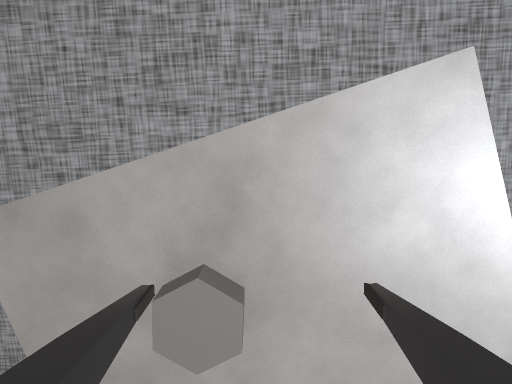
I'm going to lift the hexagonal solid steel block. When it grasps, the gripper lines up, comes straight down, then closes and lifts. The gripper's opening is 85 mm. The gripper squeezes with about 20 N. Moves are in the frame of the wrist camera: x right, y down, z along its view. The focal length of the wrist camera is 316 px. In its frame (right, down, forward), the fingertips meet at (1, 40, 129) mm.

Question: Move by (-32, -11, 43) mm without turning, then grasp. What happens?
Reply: The fingers miss it, and close on air.
